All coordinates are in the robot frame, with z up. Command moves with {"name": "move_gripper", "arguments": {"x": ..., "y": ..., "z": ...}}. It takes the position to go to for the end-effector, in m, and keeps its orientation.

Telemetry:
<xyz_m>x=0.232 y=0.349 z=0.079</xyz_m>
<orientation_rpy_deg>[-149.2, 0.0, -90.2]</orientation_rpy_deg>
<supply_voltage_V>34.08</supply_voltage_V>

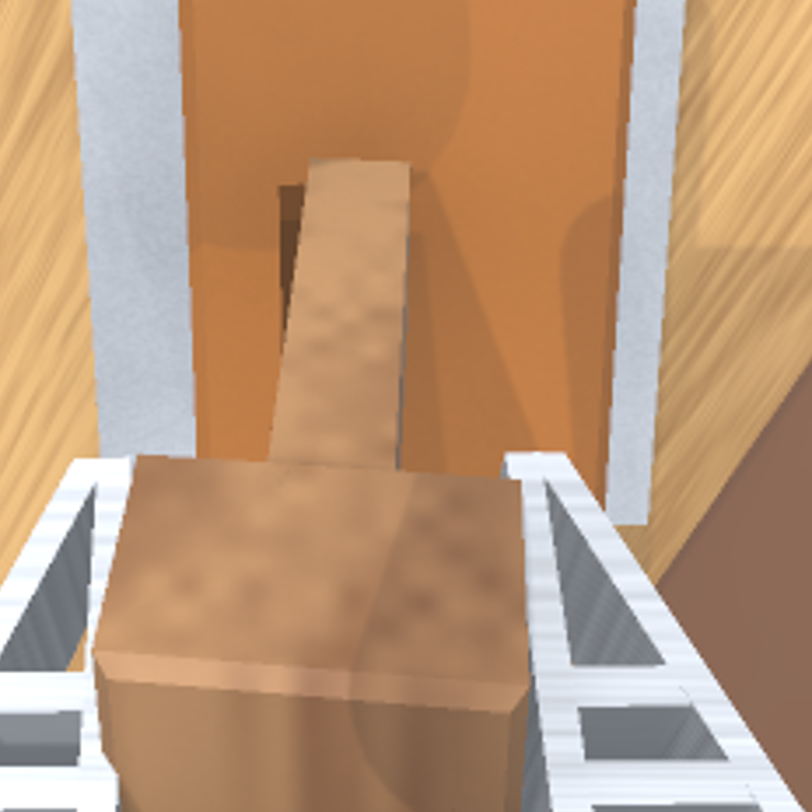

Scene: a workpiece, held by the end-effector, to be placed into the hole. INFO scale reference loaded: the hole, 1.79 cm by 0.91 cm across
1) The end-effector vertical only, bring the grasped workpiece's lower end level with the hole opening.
{"name": "move_gripper", "arguments": {"x": 0.232, "y": 0.349, "z": 0.076}}
